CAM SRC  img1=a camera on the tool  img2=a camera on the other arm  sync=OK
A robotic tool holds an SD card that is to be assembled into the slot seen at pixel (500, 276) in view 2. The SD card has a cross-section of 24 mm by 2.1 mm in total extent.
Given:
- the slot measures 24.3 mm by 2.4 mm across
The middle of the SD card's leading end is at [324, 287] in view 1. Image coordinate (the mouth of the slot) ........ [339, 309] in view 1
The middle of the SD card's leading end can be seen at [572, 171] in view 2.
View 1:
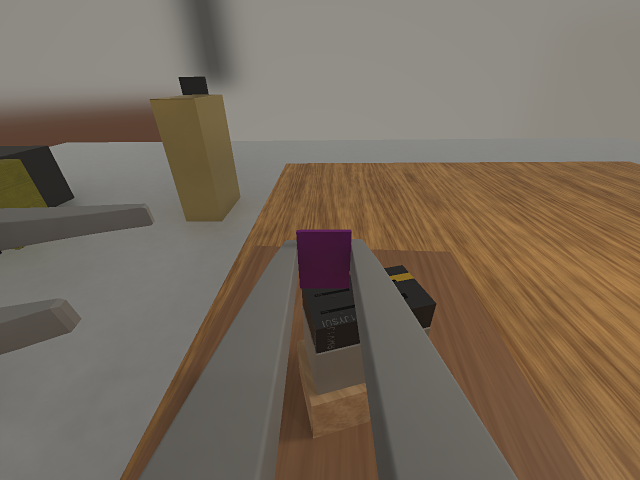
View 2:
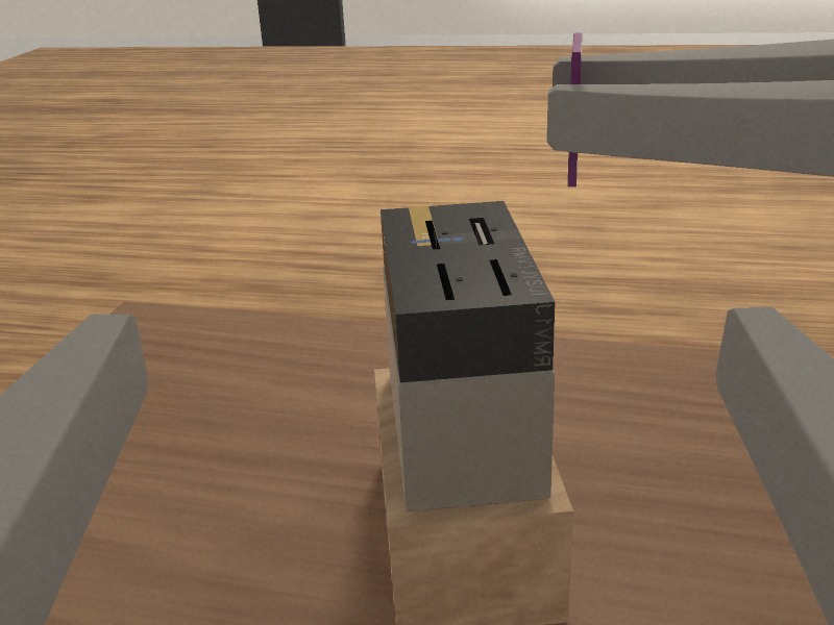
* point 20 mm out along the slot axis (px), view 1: [340, 284]
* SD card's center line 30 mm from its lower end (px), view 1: [323, 234]
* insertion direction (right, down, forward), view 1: [0.02, 0.86, 0.51]
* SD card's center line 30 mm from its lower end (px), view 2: [576, 50]
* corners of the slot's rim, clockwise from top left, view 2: [488, 259], [497, 259], [512, 295], [503, 295]
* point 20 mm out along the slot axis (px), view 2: [500, 210]
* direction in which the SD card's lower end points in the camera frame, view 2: [0.05, 0.89, 0.46]
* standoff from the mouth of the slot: 34.6 mm
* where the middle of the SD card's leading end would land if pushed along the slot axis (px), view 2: [568, 293]
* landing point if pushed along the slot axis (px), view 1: [324, 334]

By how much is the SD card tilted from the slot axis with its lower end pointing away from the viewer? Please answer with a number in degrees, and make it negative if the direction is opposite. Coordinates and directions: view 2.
0

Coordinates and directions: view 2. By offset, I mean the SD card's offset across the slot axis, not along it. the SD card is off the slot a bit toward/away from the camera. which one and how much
toward, 10.3 mm

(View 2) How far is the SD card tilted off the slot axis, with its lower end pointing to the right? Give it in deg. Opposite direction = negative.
0

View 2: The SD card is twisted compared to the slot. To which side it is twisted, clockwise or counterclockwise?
Clockwise

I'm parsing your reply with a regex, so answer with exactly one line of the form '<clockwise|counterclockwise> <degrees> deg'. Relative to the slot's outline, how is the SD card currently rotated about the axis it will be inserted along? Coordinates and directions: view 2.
clockwise 15 deg
